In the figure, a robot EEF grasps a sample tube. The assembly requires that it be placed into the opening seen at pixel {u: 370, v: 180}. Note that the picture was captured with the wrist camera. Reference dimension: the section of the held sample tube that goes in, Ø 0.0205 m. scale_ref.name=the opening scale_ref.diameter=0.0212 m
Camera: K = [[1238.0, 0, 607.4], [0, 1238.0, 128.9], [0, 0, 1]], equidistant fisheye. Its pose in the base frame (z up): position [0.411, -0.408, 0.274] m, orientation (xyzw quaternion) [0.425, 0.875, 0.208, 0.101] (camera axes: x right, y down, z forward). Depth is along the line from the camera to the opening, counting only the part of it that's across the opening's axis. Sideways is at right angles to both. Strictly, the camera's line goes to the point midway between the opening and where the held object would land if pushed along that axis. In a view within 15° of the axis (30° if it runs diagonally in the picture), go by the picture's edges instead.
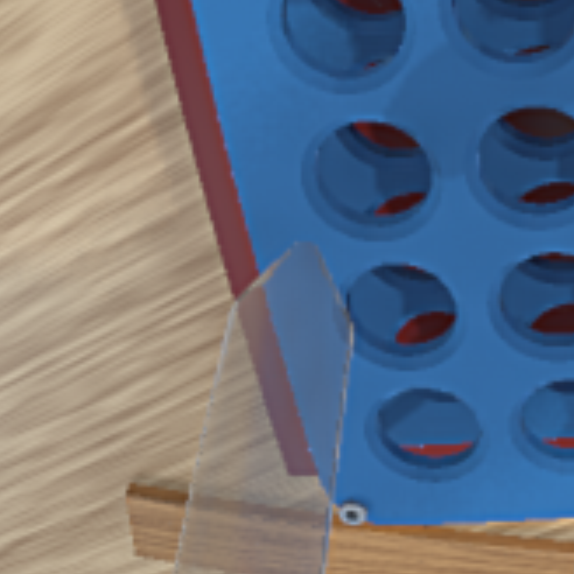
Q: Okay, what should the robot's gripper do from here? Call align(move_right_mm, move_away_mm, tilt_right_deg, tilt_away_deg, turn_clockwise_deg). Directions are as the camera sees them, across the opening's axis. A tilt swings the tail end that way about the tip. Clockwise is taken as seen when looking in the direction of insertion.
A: align(6.4, -12.5, -7, -7, 0)
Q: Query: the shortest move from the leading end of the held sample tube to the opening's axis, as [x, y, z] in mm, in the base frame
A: [-13.7, 3.0, 0.0]
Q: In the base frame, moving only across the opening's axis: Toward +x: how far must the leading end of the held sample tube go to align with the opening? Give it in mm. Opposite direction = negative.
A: -14
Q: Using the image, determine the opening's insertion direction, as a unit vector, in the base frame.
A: [0.00, 0.00, -1.00]
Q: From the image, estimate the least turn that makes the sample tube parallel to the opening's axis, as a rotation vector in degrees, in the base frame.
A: [8, -5, 0]
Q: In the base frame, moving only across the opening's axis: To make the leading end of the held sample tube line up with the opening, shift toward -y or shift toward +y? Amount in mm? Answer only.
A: +y, 3 mm
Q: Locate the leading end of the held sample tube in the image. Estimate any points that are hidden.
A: (305, 251)
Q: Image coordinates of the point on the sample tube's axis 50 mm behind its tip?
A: (264, 483)
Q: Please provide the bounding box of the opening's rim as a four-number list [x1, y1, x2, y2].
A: [311, 126, 431, 232]
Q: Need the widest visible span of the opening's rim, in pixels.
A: 121 px
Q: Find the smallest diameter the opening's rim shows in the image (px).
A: 104 px
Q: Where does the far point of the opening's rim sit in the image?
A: (352, 228)
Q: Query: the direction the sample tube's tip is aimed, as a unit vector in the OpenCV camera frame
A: [-0.06, -0.59, 0.81]
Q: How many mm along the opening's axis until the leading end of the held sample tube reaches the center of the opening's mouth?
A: 9 mm
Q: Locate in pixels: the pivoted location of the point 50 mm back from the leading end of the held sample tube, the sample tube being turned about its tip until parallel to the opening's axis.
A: (234, 442)
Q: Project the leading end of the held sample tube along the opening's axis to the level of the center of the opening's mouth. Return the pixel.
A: (316, 223)
